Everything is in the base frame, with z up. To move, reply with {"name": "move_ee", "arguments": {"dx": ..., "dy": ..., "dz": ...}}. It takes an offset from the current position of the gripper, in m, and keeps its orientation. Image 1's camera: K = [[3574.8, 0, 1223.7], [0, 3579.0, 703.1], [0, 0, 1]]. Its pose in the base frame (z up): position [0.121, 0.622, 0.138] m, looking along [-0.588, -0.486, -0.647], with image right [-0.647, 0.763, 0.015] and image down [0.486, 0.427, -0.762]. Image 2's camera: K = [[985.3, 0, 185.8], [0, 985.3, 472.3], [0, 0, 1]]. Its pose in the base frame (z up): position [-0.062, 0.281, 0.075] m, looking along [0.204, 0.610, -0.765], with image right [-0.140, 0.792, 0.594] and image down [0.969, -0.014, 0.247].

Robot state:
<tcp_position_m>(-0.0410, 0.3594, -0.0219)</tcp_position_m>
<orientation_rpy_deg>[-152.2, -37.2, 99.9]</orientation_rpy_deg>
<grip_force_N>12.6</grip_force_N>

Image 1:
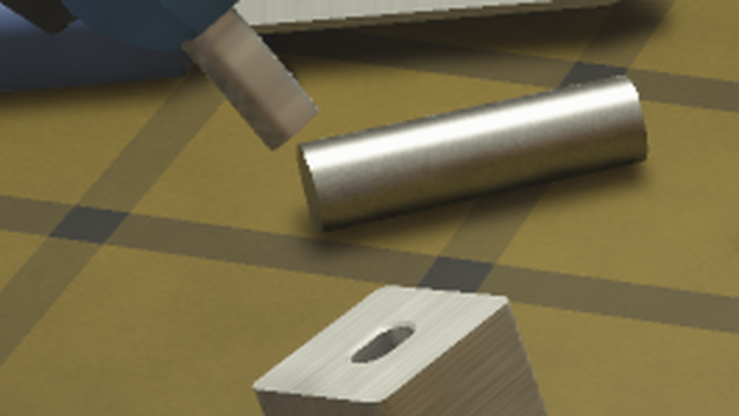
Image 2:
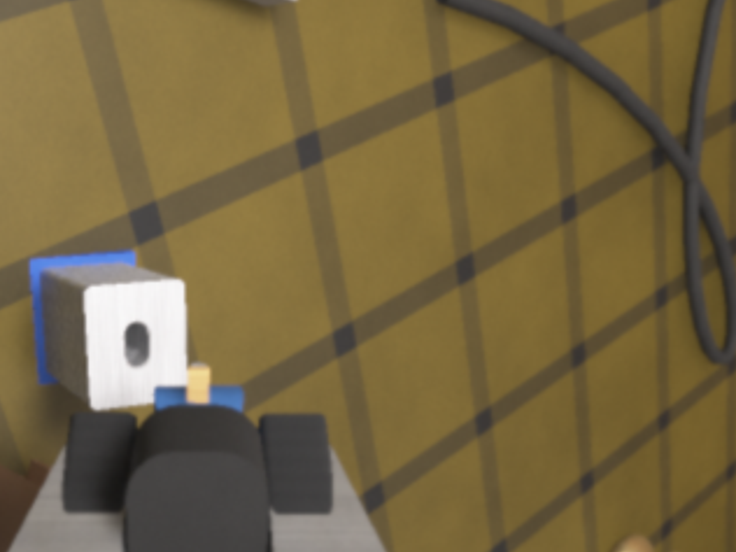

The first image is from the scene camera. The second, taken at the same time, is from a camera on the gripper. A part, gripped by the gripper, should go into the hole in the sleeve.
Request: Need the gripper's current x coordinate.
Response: -0.0410
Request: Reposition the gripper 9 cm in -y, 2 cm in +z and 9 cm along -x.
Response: {"name": "move_ee", "arguments": {"dx": -0.0900, "dy": -0.0900, "dz": 0.0200}}
